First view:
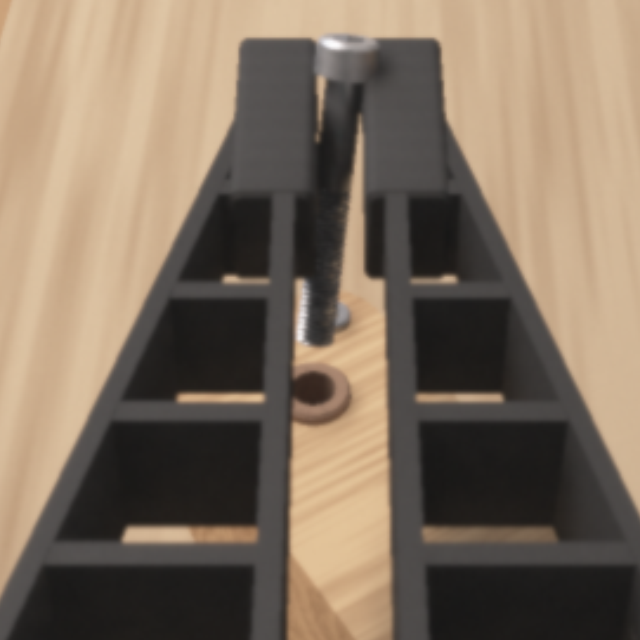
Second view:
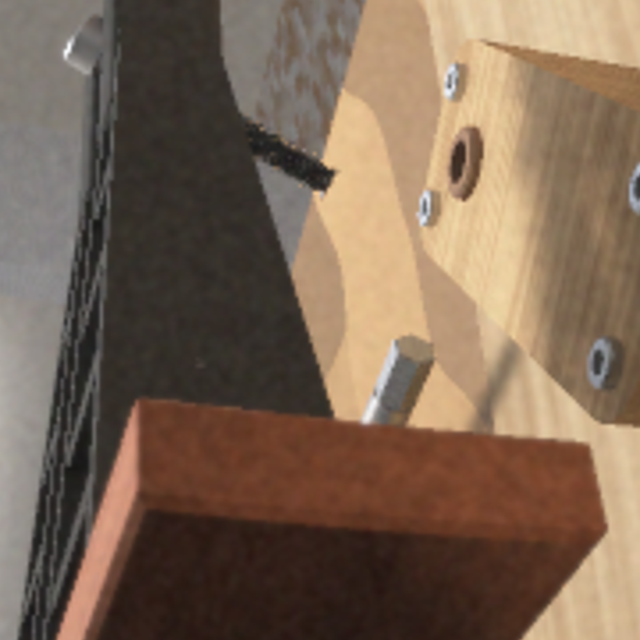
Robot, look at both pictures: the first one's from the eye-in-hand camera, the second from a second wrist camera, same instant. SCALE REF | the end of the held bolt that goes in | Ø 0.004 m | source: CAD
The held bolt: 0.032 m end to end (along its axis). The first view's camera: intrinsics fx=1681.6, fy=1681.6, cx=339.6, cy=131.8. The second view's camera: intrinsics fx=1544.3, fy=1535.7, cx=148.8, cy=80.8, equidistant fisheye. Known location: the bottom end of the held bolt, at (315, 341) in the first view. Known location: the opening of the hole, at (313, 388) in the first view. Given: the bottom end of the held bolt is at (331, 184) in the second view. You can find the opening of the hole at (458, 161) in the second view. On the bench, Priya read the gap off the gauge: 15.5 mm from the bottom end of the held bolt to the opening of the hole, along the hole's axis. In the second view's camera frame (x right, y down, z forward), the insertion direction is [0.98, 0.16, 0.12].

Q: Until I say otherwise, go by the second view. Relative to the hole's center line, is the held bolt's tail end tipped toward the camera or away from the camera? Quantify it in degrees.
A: away, 15°

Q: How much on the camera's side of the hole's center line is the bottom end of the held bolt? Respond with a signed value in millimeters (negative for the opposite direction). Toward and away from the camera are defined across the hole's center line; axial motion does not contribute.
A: 6
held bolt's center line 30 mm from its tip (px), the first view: (347, 56)
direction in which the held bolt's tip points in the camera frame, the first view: [-0.11, 0.96, 0.26]
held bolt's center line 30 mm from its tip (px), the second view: (92, 44)
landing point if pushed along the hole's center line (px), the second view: (467, 204)
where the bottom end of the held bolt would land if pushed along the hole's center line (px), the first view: (316, 438)
